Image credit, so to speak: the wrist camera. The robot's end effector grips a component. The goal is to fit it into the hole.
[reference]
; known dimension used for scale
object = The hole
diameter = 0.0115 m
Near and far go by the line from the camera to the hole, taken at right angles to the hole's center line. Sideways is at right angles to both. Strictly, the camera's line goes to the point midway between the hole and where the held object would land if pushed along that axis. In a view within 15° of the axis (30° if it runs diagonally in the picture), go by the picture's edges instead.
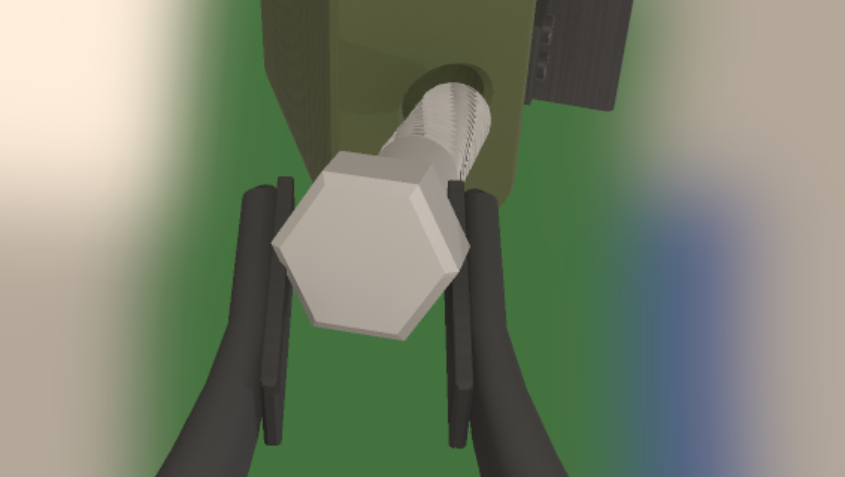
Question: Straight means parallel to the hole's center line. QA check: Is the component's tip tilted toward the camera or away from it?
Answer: The tip is tilted 38.3° away from the camera.
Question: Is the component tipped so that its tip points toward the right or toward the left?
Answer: Its tip points toward the right.
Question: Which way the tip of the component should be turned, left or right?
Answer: It should be turned to the left.
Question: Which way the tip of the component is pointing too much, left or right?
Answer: It points too much to the right.
